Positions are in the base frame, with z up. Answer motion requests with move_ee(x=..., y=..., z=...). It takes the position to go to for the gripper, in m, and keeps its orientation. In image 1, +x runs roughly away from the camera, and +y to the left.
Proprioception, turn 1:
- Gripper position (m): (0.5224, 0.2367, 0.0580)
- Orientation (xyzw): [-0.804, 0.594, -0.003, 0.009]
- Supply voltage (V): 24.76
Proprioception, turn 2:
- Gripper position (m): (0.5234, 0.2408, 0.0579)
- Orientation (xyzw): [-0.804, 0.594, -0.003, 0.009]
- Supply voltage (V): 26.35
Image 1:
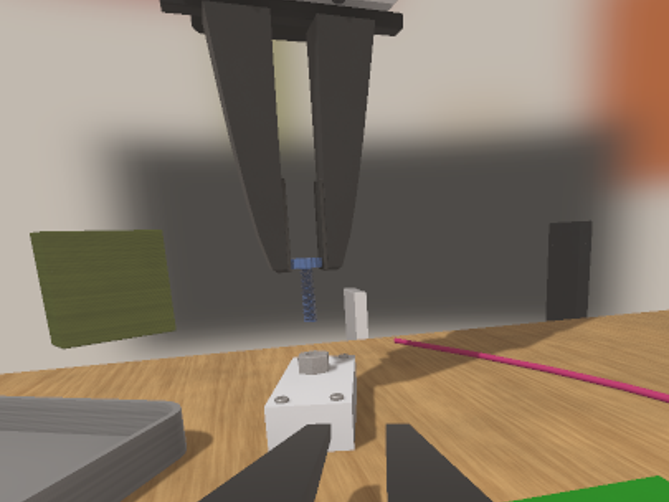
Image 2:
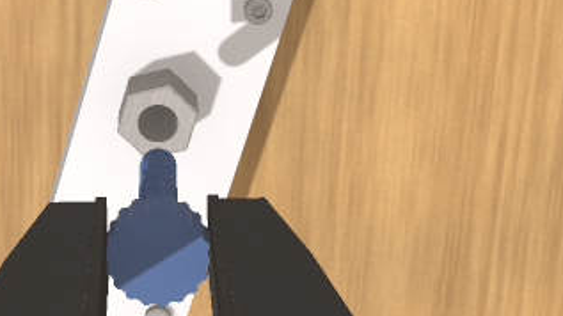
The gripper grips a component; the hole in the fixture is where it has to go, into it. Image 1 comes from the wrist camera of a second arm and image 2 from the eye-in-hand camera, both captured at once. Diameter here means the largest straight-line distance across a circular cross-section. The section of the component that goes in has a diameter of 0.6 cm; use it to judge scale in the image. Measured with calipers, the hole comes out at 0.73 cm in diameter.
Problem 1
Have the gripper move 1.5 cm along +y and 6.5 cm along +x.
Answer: move_ee(x=0.5884, y=0.2558, z=0.0579)
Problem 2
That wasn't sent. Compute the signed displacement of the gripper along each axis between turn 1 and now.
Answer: (0.0010, 0.0041, -0.0001)
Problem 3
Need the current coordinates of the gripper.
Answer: (0.5234, 0.2408, 0.0579)
